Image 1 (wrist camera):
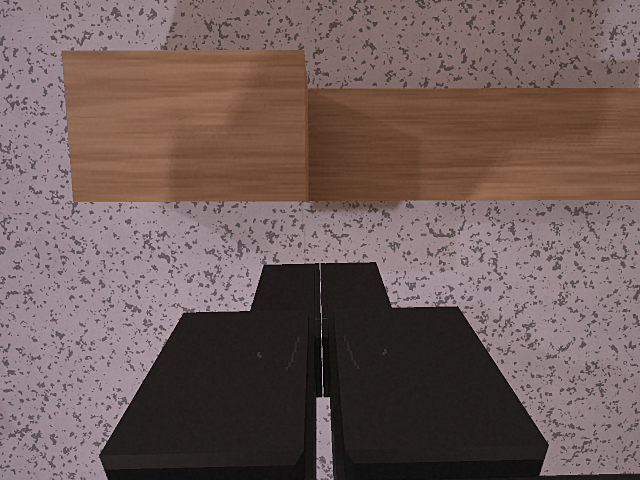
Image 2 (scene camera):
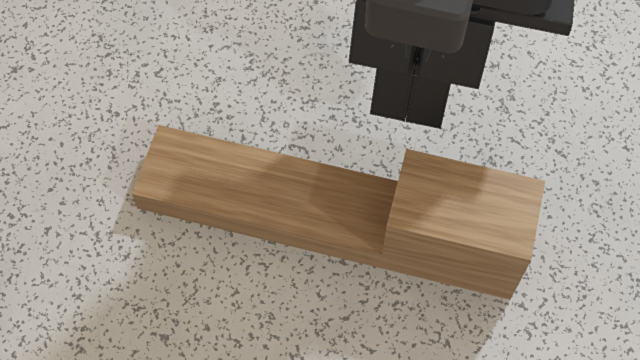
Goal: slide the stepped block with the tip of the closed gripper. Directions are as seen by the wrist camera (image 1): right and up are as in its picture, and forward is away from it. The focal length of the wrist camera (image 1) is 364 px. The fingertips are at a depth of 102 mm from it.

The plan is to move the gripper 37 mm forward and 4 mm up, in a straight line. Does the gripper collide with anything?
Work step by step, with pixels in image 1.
Path of the gripper's tip: [320, 287] to [319, 264]
Height above the table: 34 mm to -3 mm
After 33 mm, a finger hits the table at [317, 284].
Answer: Yes
